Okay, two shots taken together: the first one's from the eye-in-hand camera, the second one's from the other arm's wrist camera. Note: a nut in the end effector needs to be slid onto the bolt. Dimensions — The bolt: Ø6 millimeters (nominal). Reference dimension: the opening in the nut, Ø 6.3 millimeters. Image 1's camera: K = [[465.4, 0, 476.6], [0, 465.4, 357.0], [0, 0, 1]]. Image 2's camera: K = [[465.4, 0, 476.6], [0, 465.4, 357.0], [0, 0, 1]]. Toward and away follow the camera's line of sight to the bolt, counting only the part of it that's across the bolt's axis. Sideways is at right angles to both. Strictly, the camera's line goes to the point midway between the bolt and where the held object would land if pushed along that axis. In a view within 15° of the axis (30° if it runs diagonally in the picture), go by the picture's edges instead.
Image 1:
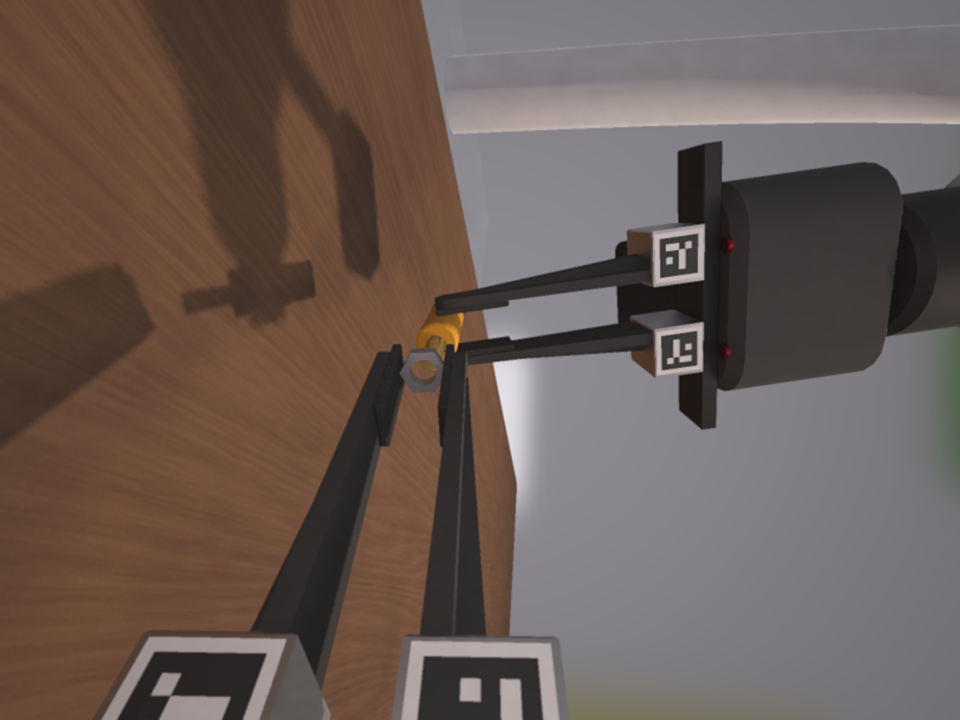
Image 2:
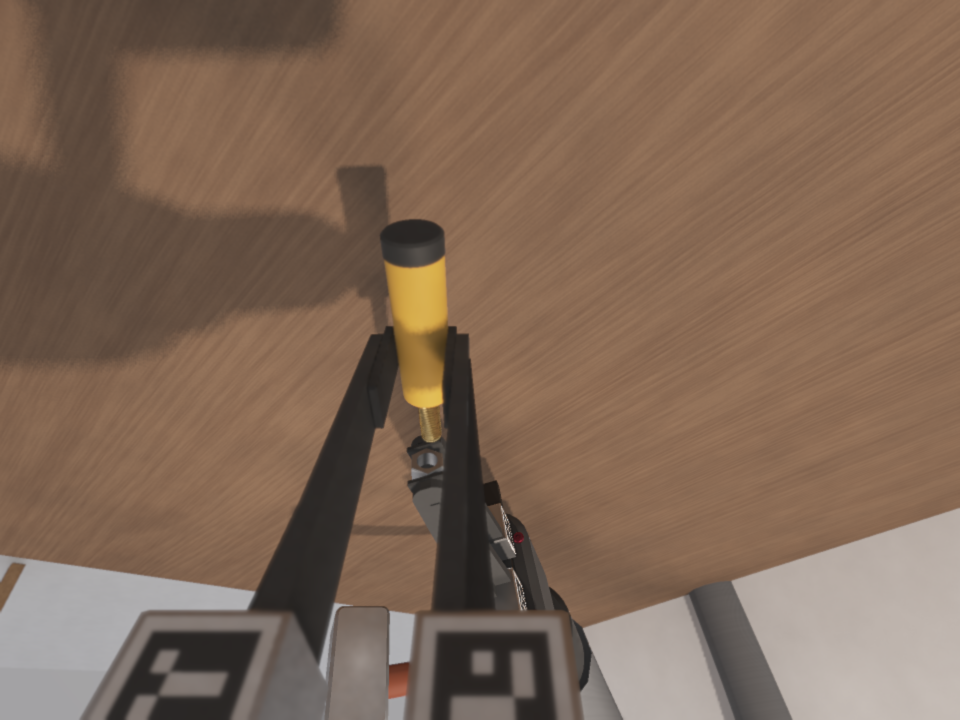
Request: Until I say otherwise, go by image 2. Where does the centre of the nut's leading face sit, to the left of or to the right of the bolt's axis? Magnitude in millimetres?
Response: 2.1 mm left

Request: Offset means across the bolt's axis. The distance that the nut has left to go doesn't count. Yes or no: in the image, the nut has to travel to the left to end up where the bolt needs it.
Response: No

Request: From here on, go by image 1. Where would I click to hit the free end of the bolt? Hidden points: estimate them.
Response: (430, 360)

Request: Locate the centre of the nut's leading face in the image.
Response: (424, 366)

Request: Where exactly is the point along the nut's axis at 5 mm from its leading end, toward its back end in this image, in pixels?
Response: (423, 372)

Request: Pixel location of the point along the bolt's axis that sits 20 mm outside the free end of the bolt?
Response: (420, 386)

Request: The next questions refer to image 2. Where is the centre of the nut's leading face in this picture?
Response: (427, 460)

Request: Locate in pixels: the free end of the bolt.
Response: (431, 434)

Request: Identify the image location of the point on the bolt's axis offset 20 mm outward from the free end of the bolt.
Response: (435, 476)

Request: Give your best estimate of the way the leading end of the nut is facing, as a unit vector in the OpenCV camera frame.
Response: [0.03, -0.82, -0.58]

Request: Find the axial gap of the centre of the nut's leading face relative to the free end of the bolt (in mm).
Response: 11.6

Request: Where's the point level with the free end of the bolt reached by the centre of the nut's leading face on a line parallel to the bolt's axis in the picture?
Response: (424, 435)

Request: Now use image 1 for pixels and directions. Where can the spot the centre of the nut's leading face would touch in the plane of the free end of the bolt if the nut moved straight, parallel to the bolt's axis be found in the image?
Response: (429, 353)

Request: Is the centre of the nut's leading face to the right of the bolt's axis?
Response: no
